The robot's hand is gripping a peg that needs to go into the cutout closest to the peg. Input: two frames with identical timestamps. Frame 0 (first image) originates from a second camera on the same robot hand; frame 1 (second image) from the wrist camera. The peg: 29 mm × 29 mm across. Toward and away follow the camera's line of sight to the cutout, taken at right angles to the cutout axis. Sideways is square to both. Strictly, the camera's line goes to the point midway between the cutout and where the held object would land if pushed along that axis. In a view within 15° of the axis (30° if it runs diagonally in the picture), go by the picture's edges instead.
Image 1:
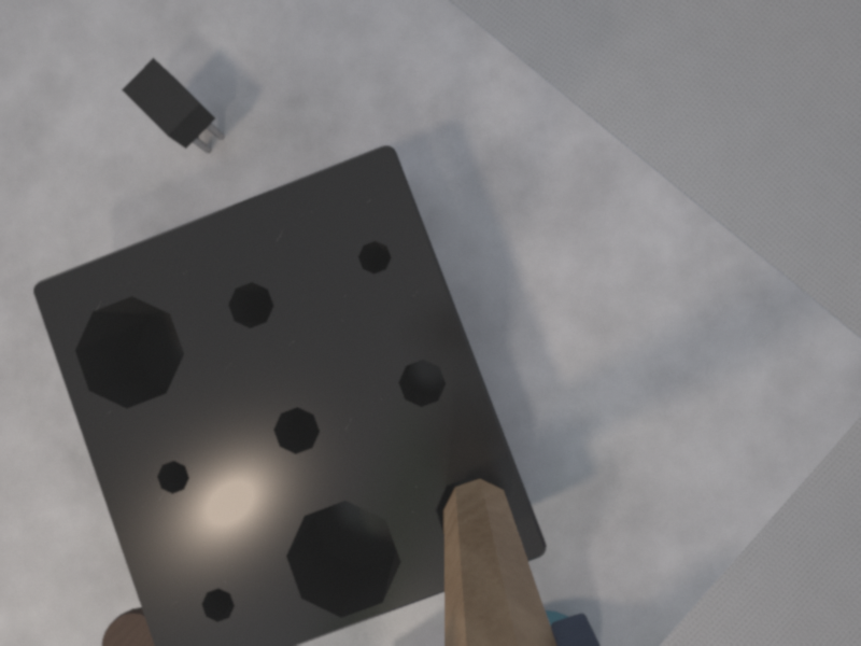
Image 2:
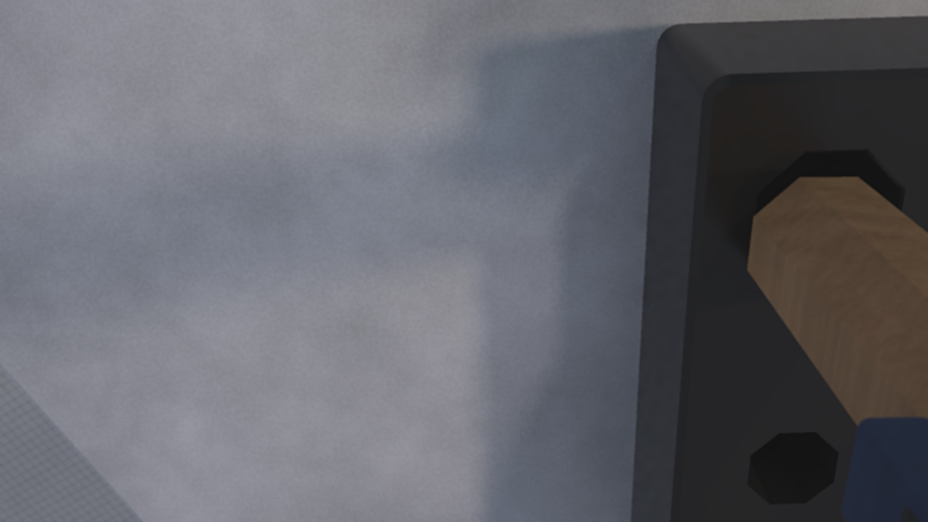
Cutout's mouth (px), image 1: (470, 512)
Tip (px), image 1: (478, 512)
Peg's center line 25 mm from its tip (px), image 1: (483, 544)
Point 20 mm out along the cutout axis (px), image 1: (473, 533)
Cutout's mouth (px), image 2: (827, 220)
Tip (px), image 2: (819, 243)
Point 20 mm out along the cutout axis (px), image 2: (862, 259)
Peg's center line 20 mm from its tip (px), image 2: (855, 281)
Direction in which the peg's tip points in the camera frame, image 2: [-0.01, -0.39, 0.92]
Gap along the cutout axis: 7.4 mm
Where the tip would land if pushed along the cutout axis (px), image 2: (807, 229)
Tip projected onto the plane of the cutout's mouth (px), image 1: (476, 505)

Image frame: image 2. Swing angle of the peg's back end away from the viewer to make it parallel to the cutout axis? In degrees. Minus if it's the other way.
+2

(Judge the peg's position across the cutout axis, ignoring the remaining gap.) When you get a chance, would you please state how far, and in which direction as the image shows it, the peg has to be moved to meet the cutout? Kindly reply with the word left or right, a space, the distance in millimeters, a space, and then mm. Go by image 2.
right 4.3 mm

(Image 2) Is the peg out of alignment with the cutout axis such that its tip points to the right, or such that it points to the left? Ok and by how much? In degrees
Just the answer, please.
2° left

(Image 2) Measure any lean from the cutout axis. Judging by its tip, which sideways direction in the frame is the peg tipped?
Left

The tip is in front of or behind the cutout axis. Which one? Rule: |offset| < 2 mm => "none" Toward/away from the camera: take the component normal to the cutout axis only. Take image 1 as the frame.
In front

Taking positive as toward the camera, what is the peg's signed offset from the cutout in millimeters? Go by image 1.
+2.8 mm
